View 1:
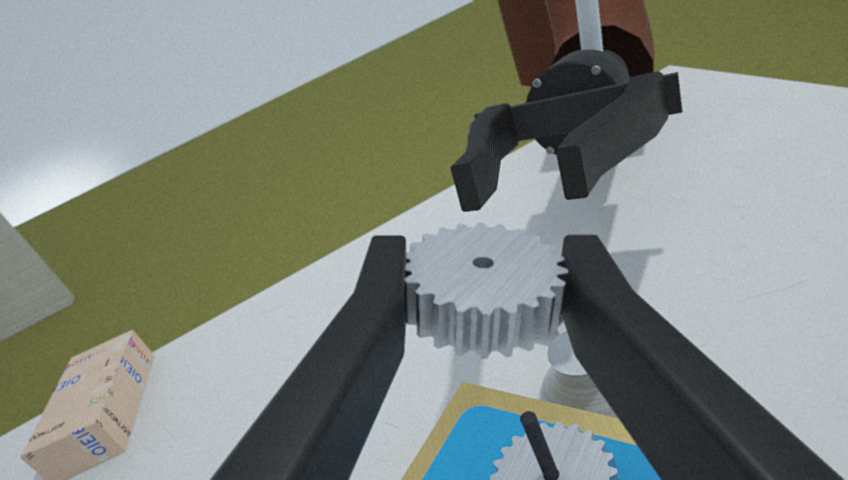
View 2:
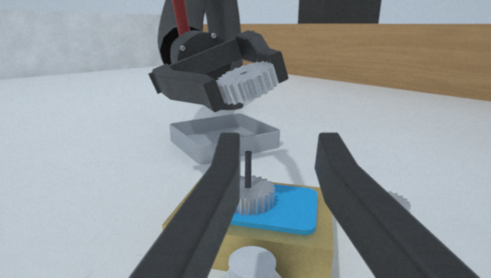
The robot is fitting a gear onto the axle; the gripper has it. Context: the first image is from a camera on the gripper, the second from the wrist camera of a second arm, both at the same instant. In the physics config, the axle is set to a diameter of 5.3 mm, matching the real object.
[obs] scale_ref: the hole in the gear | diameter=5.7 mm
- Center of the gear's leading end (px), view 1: (481, 304)
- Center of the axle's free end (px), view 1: (528, 417)
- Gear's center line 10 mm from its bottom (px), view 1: (482, 273)
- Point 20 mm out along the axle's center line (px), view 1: (510, 374)
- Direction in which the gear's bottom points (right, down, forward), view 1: [0.01, 0.86, 0.51]
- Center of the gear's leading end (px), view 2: (249, 90)
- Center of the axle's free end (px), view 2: (248, 151)
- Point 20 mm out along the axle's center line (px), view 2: (248, 126)
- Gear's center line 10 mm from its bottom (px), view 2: (245, 77)
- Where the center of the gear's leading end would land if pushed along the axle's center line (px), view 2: (248, 152)
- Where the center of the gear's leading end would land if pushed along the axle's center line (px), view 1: (527, 416)
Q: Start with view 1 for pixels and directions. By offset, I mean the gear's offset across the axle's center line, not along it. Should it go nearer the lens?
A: Yes
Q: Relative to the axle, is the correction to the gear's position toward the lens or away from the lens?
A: Toward the lens
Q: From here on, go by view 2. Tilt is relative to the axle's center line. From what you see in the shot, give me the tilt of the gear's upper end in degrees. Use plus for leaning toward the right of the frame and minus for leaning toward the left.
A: -18°
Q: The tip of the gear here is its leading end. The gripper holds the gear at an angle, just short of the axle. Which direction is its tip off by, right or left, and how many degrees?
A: Right, 18 degrees
